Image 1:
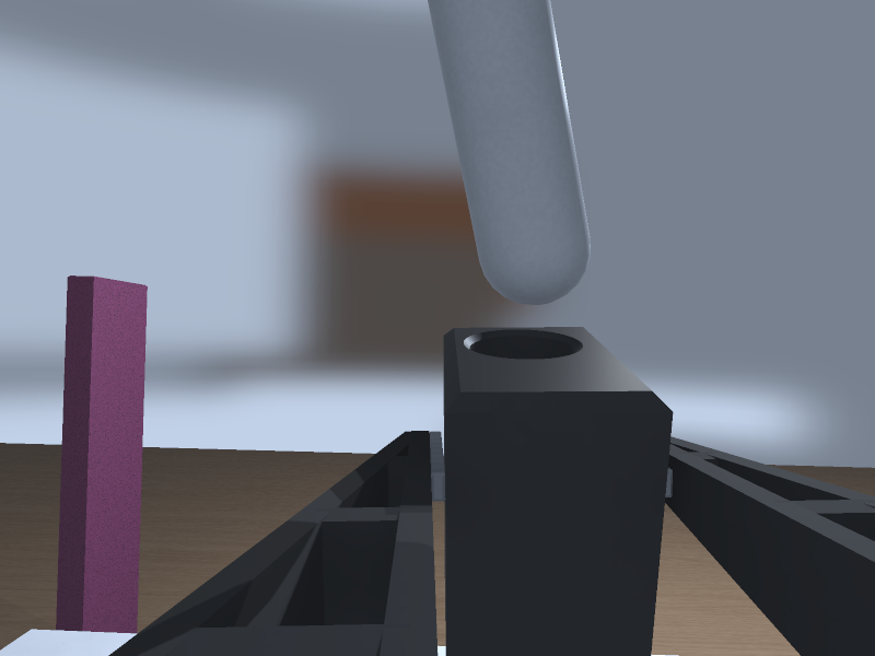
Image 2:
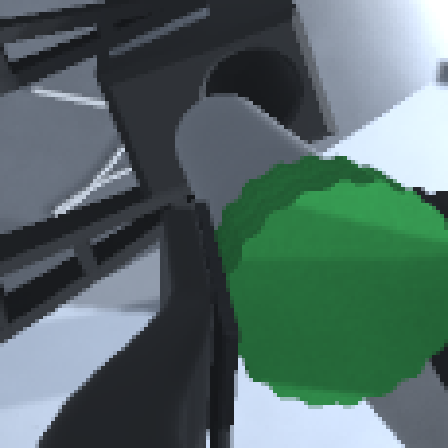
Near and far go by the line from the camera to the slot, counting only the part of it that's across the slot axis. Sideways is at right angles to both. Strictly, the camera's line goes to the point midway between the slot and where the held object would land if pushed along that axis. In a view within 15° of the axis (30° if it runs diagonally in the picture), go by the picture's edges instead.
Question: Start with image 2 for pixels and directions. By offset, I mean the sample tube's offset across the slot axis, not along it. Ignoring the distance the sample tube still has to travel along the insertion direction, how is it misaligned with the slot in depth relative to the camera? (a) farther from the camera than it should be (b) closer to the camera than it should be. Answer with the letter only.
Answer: a

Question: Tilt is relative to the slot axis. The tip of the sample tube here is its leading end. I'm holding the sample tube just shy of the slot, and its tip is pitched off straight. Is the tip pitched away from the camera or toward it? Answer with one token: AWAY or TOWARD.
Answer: AWAY

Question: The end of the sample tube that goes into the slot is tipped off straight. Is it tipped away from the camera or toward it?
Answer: away

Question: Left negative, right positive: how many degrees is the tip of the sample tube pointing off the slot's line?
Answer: -4°

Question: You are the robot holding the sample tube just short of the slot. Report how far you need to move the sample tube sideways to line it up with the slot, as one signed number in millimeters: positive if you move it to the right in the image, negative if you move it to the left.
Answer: +9.4 mm

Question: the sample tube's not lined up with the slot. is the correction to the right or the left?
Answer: to the right

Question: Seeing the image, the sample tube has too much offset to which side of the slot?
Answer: The left
